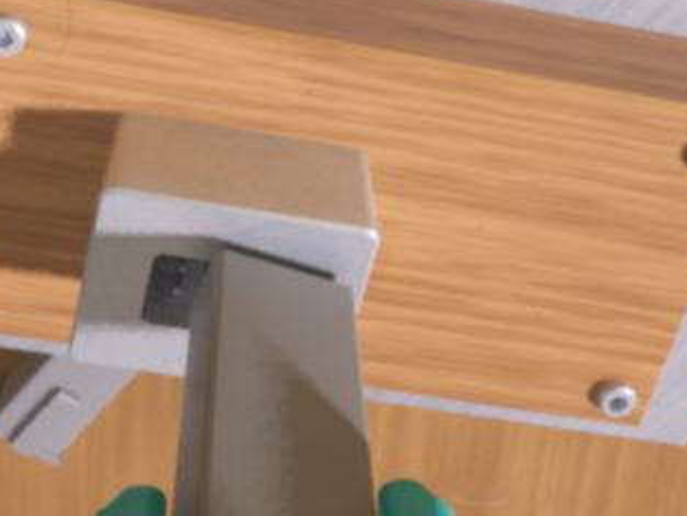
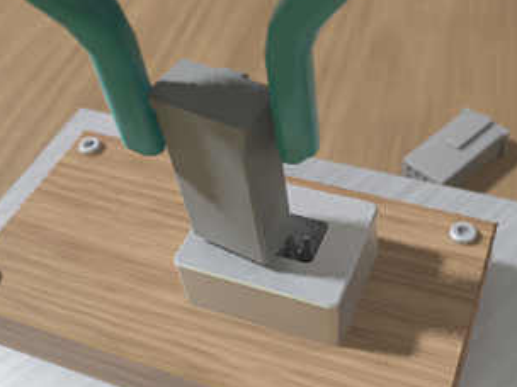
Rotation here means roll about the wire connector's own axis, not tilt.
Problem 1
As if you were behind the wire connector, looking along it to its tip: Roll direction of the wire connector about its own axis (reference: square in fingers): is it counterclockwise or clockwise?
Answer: clockwise
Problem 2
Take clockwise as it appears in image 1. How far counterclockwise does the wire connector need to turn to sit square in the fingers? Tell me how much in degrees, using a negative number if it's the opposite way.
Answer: +21
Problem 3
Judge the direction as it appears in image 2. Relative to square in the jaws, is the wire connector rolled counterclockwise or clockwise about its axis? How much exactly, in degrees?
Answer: 21° clockwise
